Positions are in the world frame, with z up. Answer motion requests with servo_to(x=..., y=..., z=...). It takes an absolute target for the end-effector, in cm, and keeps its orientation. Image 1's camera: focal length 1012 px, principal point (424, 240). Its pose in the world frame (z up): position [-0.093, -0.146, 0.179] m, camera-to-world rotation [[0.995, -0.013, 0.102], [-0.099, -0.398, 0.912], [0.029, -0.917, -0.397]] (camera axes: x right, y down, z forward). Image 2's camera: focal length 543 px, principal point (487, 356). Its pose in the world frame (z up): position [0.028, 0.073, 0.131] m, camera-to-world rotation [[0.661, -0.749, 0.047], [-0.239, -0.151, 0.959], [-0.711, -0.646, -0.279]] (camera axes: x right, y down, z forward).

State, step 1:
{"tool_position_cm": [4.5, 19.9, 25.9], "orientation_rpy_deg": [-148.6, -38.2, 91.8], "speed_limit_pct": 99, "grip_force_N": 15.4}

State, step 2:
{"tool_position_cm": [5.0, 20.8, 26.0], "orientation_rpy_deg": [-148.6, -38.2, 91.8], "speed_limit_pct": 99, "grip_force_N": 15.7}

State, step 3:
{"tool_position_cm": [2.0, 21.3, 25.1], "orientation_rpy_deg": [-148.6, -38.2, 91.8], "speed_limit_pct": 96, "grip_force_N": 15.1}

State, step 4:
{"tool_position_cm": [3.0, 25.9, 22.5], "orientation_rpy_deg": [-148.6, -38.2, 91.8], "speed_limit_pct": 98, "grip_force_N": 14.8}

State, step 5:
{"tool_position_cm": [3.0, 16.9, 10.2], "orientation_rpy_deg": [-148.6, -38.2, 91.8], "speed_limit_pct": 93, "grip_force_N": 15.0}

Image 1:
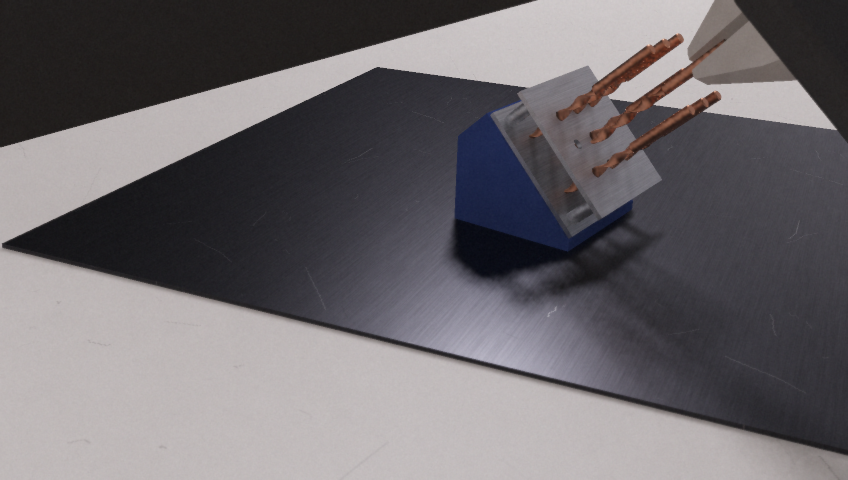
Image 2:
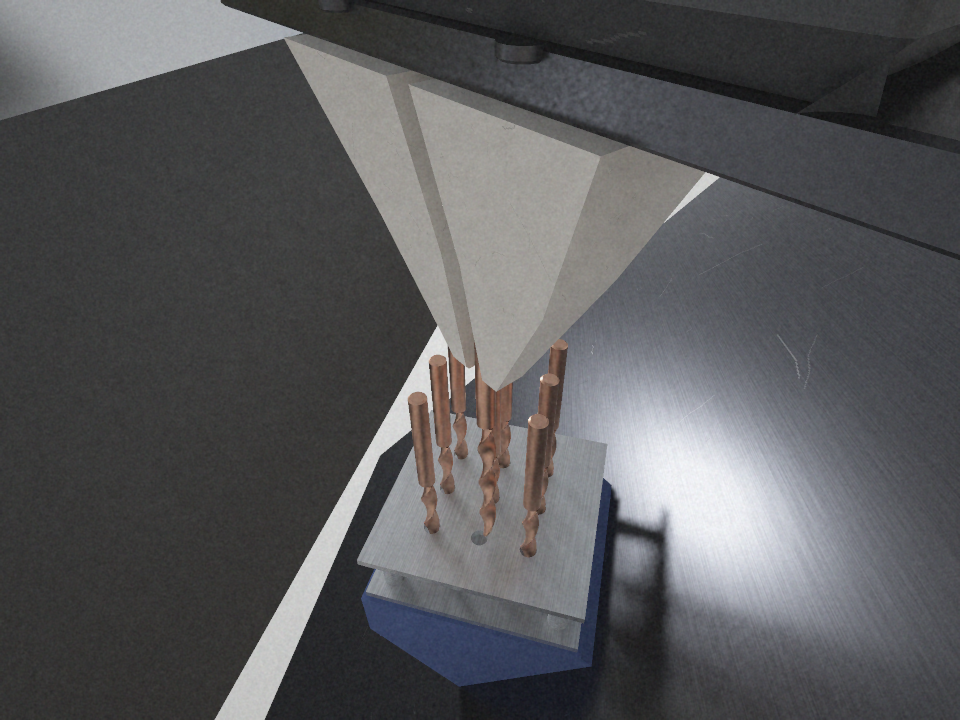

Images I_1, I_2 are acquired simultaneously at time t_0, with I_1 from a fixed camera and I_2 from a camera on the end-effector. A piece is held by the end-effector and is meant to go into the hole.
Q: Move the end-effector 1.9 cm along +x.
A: servo_to(x=4.9, y=16.9, z=10.2)
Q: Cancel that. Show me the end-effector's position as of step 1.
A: [4.5, 19.9, 25.9]
